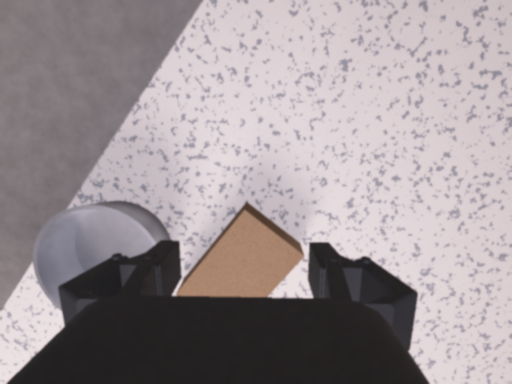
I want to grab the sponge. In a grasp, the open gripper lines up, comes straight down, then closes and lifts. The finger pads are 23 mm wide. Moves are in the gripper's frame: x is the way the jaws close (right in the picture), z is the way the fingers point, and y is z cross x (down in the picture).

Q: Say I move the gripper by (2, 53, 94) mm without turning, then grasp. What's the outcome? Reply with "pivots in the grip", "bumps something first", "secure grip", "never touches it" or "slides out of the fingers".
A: bumps something first

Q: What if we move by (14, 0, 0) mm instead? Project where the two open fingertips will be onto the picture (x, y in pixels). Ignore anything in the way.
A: (205, 259) and (333, 261)

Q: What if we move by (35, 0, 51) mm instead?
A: (246, 229) and (343, 230)

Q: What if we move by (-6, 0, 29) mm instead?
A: (184, 239) and (291, 240)

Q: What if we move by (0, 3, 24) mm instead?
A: (191, 246) and (302, 248)

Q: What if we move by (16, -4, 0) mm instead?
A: (208, 252) and (336, 254)

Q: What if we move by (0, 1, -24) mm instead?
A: (166, 282) and (316, 285)

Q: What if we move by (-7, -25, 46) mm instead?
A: (188, 198) and (289, 199)

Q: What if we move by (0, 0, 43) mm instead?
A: (198, 232) and (298, 233)
